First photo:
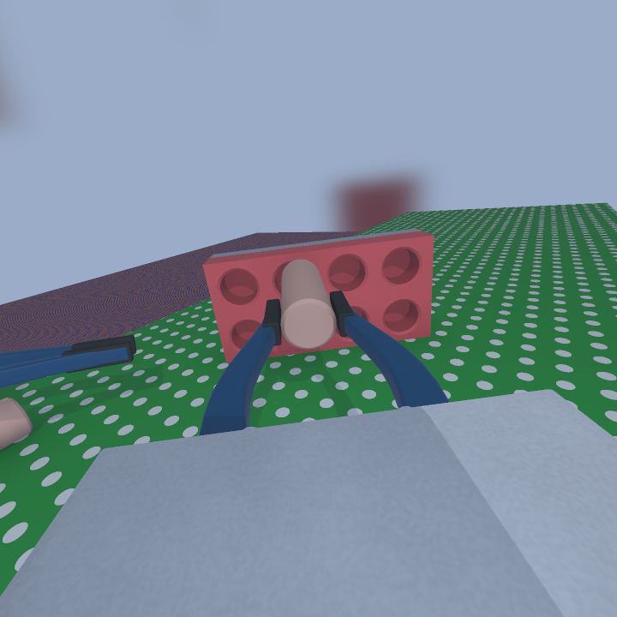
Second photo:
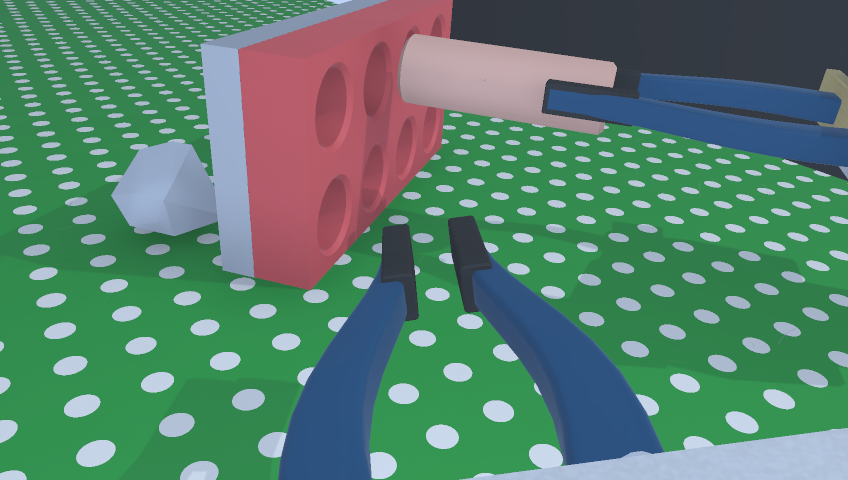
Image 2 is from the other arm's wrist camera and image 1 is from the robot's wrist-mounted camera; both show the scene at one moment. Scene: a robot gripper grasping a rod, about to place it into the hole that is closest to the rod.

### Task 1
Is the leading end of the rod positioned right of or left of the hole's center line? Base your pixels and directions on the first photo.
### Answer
right
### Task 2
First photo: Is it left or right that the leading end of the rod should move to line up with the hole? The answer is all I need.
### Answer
left
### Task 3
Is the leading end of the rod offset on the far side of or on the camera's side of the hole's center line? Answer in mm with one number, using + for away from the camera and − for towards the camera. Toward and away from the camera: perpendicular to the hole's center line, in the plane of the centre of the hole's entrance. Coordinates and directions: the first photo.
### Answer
-6
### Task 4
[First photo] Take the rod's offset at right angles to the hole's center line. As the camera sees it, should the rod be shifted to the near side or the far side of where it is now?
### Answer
the far side
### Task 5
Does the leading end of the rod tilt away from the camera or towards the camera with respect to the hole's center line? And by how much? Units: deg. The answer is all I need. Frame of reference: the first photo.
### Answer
1° towards
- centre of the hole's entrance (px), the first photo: (293, 281)
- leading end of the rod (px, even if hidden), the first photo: (300, 277)
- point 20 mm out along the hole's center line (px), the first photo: (293, 289)
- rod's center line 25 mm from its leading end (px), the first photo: (302, 287)
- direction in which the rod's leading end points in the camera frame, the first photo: [-0.06, -0.38, 0.92]
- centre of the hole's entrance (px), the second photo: (378, 82)
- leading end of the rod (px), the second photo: (407, 68)
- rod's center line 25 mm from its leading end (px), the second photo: (462, 76)
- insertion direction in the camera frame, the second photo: [-0.95, -0.20, 0.24]
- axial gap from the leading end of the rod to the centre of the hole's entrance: 11 mm
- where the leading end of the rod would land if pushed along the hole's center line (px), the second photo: (384, 64)
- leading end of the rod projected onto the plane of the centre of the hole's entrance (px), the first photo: (300, 273)
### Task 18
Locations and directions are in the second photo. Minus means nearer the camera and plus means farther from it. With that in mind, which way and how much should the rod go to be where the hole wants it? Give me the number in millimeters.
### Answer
-5 mm
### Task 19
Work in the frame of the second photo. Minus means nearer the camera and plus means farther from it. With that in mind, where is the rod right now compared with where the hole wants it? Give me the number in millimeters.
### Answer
+5 mm
